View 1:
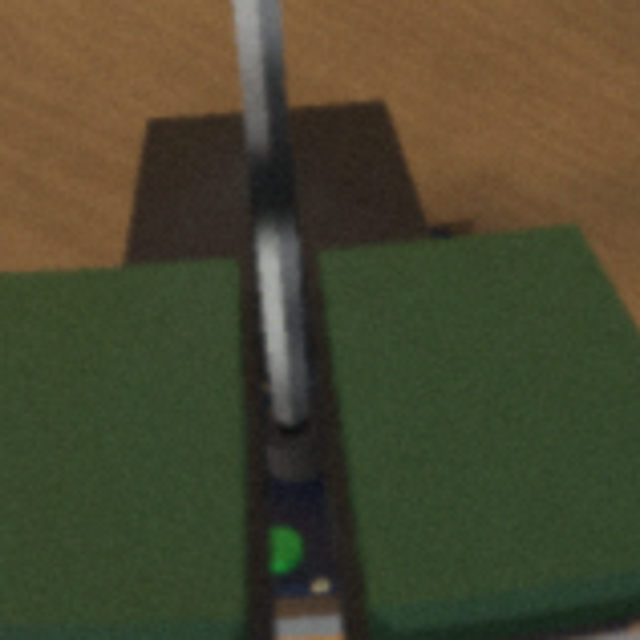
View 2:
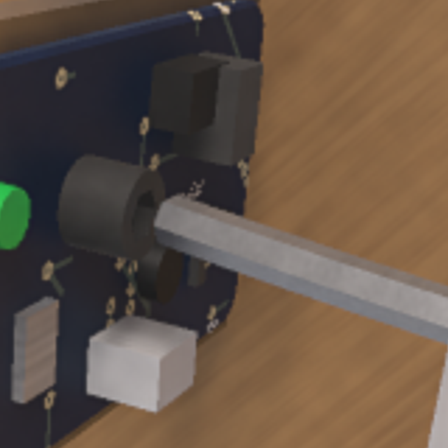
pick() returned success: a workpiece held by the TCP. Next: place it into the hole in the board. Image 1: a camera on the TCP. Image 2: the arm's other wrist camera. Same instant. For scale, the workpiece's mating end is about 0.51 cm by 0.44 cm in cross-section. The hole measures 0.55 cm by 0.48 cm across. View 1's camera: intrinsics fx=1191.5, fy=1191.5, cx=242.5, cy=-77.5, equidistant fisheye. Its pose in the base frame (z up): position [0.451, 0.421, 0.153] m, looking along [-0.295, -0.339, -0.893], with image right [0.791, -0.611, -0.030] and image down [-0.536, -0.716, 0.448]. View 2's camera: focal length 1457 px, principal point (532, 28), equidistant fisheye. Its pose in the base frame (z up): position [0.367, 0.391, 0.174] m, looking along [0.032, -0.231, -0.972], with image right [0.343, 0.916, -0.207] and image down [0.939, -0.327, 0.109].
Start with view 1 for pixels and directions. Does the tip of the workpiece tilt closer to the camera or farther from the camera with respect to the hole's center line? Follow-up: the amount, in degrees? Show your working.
If it were straight, the workpiece would be seen about 40° from end-on
It's seen about 36° from end-on
Its tail end leans 40 - 36 = 4° closer to the camera, so its tip points farther from the camera
So: farther, 4 degrees
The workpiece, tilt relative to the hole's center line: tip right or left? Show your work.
Tip at (291, 410)
50 mm back along its center line: (268, 134)
If it were straight, that would be at (231, 115)
The difference has a component of 31.7 px right
At about 9.35 px/mm, that's 31.7 / 9.35 = 3.4 mm
Its tail end leans asin(3.4 / 50) = 4° that way, so its tip points left
So: left
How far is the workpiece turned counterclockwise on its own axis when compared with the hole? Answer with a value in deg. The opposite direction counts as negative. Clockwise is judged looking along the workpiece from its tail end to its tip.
3
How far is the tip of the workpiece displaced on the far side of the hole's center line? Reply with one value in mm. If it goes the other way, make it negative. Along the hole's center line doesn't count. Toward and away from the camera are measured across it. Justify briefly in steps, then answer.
View 1: tip at (291, 410), hole at (293, 423)
View 2: tip at (164, 217), hole at (143, 215)
Let g be the gap along the axis, d the offset away from view 1's camera, and s the offset to the right in view 1
s ≈ 0.1 mm
In view 1 it looks 1.8 mm out along the axis: 0.64 g + 0.77 d = 1.8
In view 2 it looks 2.1 mm out along the axis: 0.91 g + 0.37 d + 0.19 s = 2.1
Solving: g = 2.0 mm, d = 0.7 mm
So: 0.7
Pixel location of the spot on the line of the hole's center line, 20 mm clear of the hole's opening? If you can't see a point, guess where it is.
(272, 323)
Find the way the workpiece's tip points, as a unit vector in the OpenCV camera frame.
[0.08, 0.86, 0.51]
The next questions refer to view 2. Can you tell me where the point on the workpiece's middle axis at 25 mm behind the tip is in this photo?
(395, 297)
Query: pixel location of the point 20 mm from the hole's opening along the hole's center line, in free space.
(333, 259)
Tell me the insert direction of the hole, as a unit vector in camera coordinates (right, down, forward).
[-0.97, -0.17, 0.19]
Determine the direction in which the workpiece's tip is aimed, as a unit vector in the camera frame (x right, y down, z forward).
[-0.93, -0.25, 0.25]
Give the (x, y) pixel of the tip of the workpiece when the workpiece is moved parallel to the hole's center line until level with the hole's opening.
(147, 213)
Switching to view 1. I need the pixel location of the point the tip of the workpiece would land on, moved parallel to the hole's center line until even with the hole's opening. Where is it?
(292, 419)
